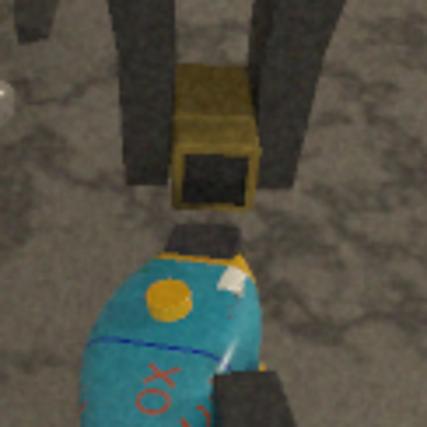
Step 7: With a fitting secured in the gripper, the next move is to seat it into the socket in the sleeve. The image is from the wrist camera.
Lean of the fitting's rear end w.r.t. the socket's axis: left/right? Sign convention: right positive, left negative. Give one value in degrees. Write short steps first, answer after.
Leading end at x=218, y=239
30 mm back along its center line: x=148, y=405
If it were straight, that would be at x=236, y=422
The difference has a component of 86.9 px left
At about 9.06 px/mm, that's 86.9 / 9.06 = 9.6 mm
Its rear end leans asin(9.6 / 30) = 19° that way, so its leading end points right
So: -19
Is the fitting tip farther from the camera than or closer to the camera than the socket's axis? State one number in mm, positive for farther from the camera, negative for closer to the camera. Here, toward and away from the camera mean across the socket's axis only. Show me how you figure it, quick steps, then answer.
Leading end at x=218, y=239, socket at x=214, y=180
Gap along the axis ≈ 18.7 mm
Pushed straight in, it lands at x=209, y=154
Its miss has a component of 26.3 px closer to the camera
Scale that way ≈ 5.37 px/mm
Offset = 26.3 / 5.37 = 4.9 mm
So: -4.9
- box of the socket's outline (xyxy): [180, 153, 250, 206]
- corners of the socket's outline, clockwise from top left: x=184, y=153, x=250, y=155, x=244, y=206, x=180, y=203
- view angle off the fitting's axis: 42 deg
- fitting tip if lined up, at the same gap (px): x=223, y=266
